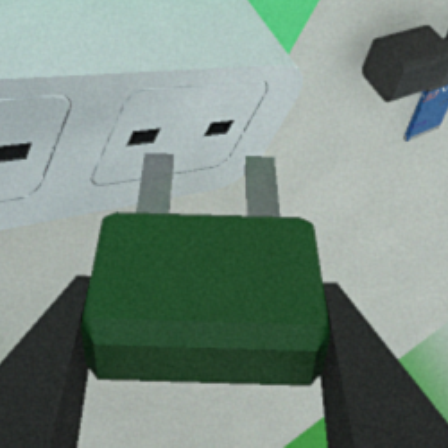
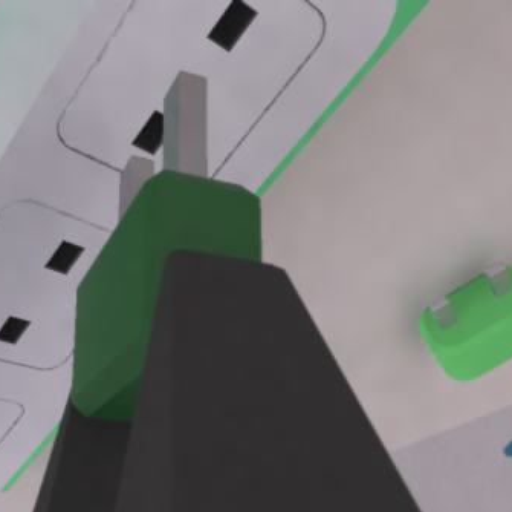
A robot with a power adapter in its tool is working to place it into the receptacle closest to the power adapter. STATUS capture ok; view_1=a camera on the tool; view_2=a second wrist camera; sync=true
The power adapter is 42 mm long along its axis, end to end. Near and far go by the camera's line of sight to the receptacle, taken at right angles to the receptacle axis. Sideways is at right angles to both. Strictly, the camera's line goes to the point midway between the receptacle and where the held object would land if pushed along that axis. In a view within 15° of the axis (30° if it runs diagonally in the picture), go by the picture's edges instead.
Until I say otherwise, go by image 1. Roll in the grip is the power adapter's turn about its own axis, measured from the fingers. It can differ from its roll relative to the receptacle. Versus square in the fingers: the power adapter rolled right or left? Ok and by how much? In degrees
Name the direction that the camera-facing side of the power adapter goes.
0°

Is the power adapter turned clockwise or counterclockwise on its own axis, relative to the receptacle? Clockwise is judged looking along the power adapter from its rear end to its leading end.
counterclockwise

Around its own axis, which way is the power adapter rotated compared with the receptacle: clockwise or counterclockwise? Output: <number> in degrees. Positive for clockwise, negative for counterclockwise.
-21

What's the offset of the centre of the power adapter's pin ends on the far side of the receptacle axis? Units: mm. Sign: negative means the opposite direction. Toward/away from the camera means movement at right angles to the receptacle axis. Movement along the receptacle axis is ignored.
-10.1

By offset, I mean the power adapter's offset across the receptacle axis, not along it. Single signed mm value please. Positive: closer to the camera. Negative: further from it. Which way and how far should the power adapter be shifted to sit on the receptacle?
-10.1

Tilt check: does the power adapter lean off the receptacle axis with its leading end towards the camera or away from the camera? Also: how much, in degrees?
18° away

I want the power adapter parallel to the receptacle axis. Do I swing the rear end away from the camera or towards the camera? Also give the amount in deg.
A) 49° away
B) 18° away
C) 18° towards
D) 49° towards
B

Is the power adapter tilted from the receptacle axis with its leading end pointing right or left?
right

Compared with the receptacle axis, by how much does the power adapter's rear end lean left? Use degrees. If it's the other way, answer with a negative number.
22

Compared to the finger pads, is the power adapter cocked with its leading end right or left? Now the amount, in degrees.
0°
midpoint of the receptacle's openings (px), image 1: (182, 132)
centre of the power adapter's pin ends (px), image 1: (209, 159)
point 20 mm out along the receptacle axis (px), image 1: (218, 202)
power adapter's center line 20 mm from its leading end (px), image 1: (207, 242)
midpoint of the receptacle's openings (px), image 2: (191, 81)
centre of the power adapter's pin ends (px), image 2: (158, 129)
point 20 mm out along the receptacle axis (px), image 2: (231, 148)
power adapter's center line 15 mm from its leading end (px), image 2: (157, 218)
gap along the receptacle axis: 15.4 mm
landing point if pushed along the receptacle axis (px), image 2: (133, 77)
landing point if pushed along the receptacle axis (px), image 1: (181, 106)
